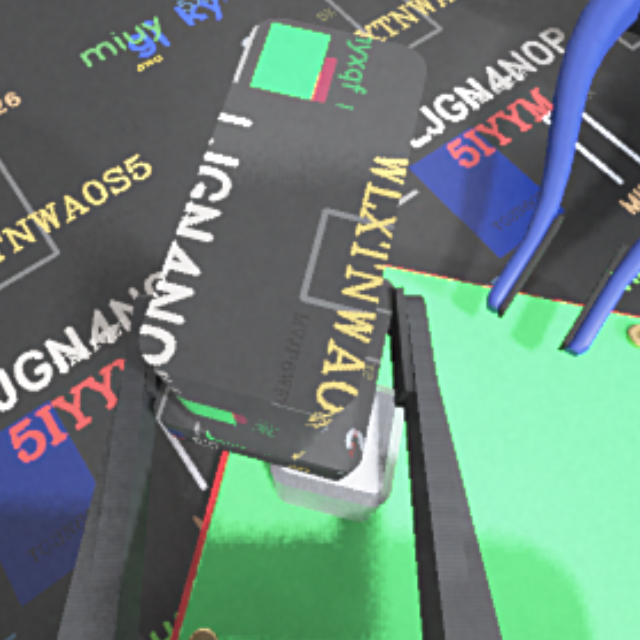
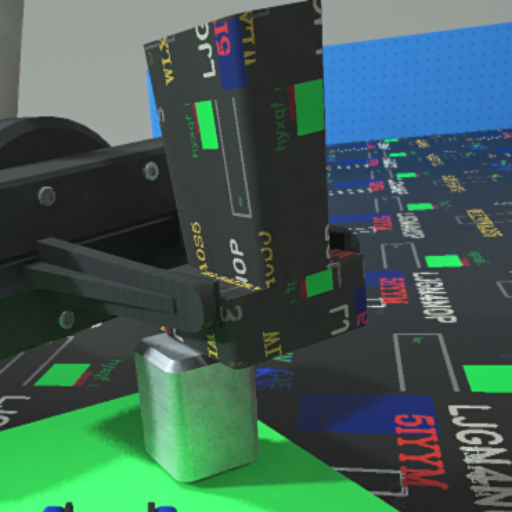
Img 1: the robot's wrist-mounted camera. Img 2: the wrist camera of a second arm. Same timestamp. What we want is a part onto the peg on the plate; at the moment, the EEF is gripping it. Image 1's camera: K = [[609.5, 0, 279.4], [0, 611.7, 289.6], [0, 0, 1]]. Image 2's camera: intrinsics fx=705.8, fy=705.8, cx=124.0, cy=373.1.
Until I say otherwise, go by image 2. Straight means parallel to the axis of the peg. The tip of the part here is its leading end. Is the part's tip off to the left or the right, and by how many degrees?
The right, 4°

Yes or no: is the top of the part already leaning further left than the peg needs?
yes

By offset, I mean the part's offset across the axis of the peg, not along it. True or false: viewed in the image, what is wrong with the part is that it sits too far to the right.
True

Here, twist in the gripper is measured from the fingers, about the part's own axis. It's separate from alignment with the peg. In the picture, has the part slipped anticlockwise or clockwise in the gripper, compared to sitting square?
clockwise

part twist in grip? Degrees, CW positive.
+15°

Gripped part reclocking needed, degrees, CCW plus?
+15°
